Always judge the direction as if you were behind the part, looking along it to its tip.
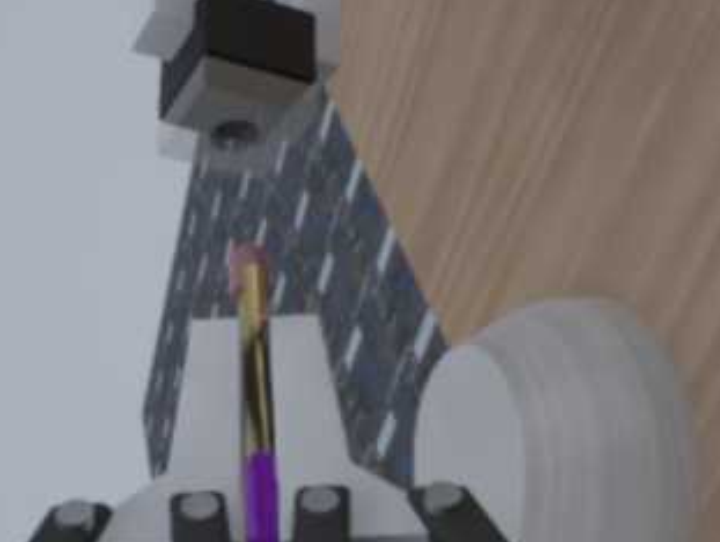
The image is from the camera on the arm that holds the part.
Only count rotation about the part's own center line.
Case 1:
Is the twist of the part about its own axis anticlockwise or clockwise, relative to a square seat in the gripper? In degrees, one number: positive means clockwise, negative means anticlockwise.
8.5
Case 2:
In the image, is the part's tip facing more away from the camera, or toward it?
away
